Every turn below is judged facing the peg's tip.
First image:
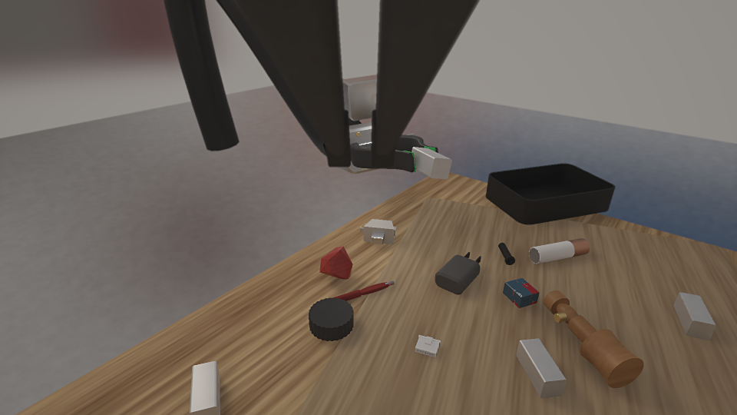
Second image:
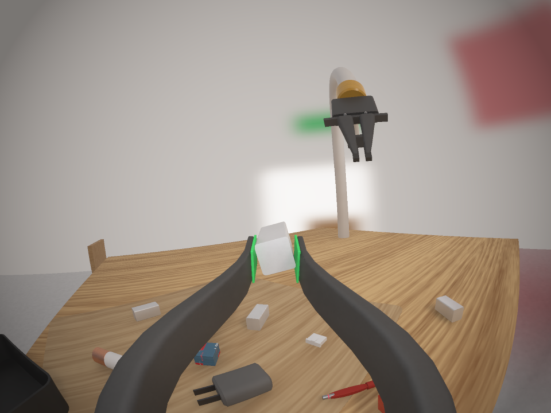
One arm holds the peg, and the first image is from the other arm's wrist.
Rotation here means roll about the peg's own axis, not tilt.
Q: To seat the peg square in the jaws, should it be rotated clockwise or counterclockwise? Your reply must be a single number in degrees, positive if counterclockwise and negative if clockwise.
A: 16
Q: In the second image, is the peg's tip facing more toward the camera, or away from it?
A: away
